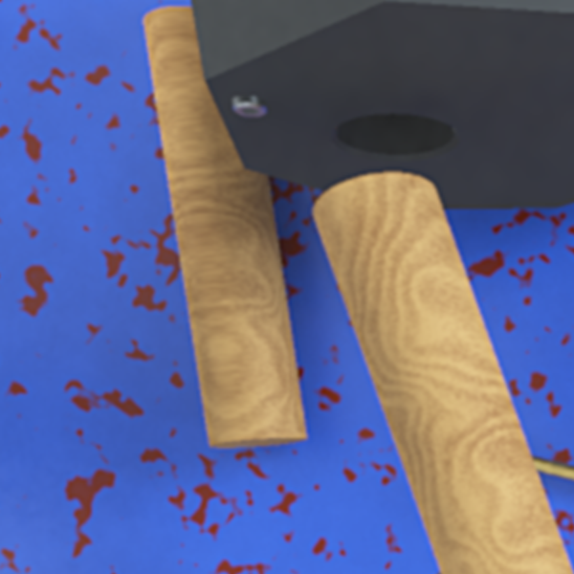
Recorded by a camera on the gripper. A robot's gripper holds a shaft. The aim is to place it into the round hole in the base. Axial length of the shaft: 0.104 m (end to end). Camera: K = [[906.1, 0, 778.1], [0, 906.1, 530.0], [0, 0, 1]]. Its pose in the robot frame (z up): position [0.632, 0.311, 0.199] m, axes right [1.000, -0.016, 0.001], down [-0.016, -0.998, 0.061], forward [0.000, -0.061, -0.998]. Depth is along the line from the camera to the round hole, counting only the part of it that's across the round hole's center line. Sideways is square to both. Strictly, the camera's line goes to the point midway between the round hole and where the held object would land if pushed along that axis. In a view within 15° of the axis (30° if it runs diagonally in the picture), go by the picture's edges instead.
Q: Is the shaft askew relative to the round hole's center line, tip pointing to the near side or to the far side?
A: far side
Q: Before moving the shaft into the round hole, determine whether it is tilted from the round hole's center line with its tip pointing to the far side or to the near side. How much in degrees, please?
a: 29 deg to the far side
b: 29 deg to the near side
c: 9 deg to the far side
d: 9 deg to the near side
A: c
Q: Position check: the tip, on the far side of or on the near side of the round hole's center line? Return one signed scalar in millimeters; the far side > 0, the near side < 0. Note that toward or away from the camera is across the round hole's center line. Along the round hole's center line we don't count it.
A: -14.9
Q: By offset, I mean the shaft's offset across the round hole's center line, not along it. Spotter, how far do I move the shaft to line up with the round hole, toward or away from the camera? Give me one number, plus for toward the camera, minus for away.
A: -14.9 mm
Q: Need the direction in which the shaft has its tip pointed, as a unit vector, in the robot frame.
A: [-0.33, 0.94, -0.08]
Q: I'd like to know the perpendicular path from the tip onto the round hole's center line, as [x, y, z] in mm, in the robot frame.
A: [0.0, 0.0, -15.9]
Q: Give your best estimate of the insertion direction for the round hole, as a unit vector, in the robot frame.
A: [-0.12, 0.99, 0.00]
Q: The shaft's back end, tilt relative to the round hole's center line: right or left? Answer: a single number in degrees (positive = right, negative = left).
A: 10
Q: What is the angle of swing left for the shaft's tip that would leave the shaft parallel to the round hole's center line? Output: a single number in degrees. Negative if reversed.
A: -10
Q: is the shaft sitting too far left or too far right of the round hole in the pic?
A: too far left
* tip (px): (376,204)
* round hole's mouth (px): (396,138)
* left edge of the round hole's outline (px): (336,139)
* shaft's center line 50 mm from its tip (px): (466,456)
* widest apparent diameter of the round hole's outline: 118 px
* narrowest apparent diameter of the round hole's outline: 44 px
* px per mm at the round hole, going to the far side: 2.0
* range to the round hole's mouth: 21.4 cm
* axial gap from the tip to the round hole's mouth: 17.8 mm
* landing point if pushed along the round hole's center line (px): (360,107)
